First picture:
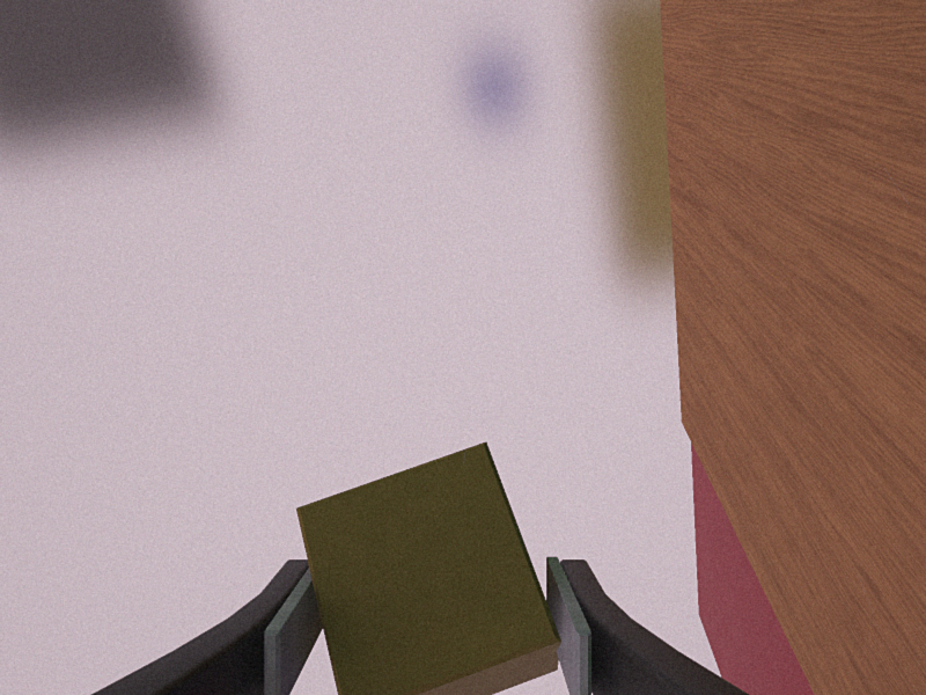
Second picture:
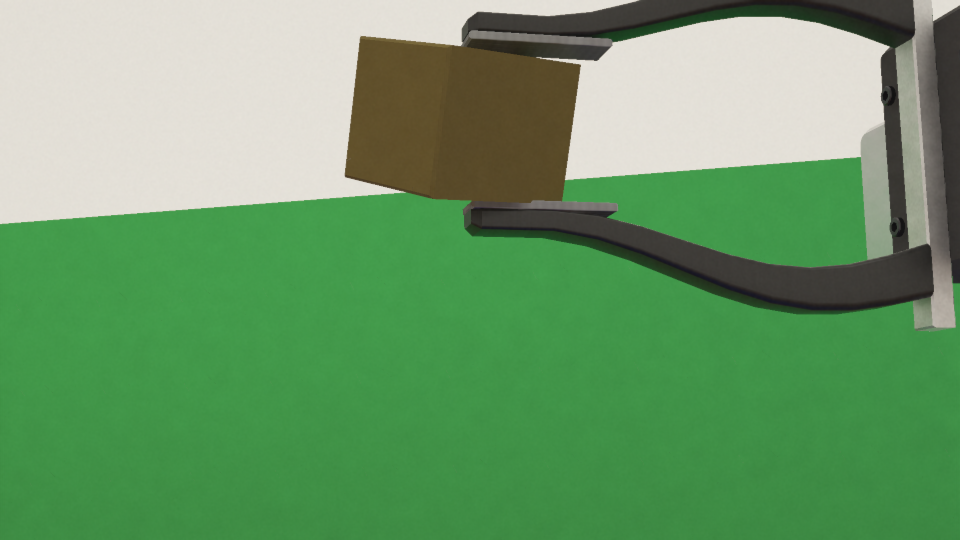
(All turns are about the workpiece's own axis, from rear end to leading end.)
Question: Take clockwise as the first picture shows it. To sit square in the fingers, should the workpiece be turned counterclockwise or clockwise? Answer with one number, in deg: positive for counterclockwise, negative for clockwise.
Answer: -18.4
